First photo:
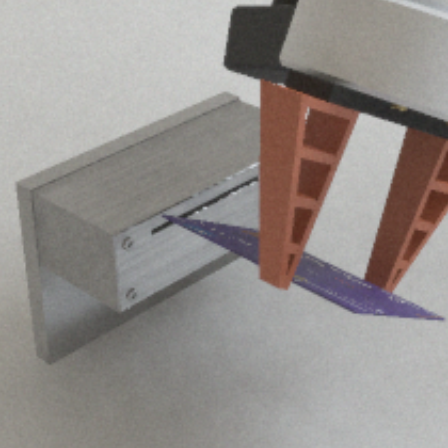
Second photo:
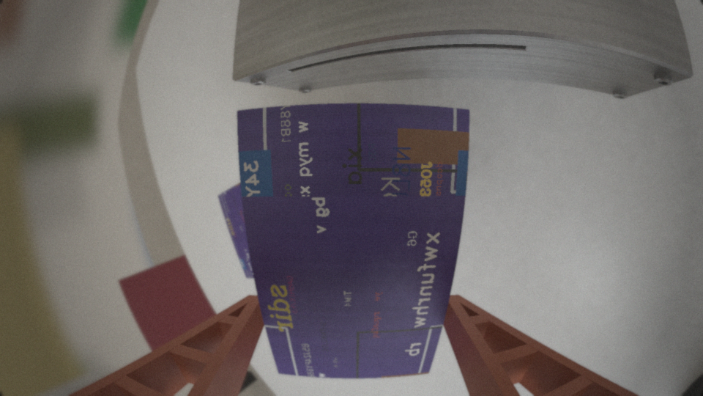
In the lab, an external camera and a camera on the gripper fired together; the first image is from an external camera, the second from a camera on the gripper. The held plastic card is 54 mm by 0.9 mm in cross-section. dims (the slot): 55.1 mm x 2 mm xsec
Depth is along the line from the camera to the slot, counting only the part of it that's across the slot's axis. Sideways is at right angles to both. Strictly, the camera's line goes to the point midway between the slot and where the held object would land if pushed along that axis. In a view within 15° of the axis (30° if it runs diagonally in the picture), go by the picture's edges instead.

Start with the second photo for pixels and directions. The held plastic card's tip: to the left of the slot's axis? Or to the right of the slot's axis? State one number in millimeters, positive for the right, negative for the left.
-7
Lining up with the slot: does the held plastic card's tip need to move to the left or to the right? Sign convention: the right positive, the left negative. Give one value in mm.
+7
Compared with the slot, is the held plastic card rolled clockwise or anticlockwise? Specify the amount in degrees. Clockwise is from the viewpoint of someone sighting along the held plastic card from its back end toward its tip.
29.6° clockwise
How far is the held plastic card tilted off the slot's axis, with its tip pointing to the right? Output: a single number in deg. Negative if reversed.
0.0
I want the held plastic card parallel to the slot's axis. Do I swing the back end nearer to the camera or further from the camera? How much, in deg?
0.0°
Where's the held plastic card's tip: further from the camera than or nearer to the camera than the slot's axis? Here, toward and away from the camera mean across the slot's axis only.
further
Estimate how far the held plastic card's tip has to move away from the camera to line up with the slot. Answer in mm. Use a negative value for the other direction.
-4
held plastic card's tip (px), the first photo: [211, 223]
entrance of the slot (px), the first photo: [207, 204]
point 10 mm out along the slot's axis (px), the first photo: [226, 213]
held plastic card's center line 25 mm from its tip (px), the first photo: [261, 247]
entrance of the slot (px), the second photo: [387, 51]
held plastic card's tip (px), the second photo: [353, 103]
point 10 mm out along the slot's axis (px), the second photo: [388, 97]
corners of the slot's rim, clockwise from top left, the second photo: [286, 70], [525, 46], [523, 50], [292, 72]
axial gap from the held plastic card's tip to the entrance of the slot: 11 mm
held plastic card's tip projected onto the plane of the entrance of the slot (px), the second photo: [353, 57]
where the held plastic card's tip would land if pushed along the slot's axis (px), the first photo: [191, 213]
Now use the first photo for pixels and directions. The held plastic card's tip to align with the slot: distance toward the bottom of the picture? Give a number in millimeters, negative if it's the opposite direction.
-6
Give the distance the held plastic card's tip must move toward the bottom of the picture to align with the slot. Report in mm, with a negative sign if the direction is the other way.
-6
